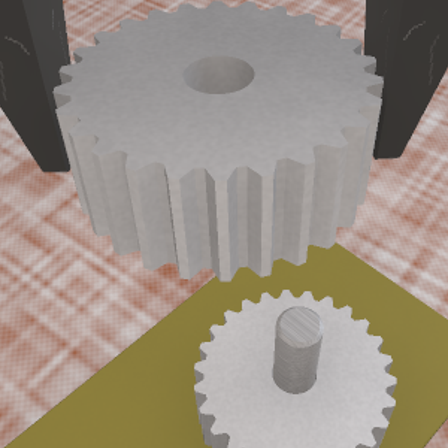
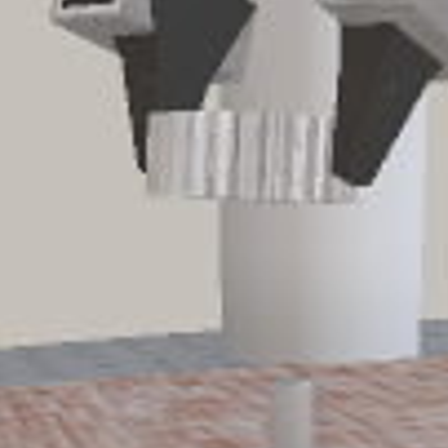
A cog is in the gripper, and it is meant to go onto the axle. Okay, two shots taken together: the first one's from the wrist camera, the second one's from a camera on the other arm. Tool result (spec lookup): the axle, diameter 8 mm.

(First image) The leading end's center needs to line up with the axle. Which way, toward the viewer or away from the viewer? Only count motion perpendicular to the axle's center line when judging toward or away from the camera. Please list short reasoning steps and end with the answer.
The first image: leading end at (222, 172), axle at (300, 324)
The second image: leading end at (250, 199), axle at (291, 379)
Let g be the gap along the axis, d the offset away from the first image's camera, and s the offset to the right in the first image
s ≈ -12.1 mm
In the first image it looks 18.6 mm out along the axis: 0.53 g + 0.85 d + 0.09 s = 18.6
In the second image it looks 32.7 mm out along the axis: 0.98 g + 0.15 d - 0.11 s = 32.7
Solving: g = 31.5 mm, d = 3.5 mm
Final answer: Toward
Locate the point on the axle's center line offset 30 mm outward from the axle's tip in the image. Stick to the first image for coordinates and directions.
(313, 202)
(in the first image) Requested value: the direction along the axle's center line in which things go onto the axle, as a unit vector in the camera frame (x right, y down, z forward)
[0.01, 0.65, 0.76]
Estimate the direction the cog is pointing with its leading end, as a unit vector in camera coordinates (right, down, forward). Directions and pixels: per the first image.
[0.01, 0.71, 0.71]
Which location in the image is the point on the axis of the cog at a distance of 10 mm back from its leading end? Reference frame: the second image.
(253, 145)
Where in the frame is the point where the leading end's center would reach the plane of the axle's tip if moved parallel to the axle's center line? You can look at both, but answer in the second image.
(250, 369)
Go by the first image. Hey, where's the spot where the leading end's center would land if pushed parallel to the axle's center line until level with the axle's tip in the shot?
(229, 302)
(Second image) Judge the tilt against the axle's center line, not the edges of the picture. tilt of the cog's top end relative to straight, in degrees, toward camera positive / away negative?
-4°
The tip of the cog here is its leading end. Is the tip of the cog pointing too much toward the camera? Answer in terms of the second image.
Yes
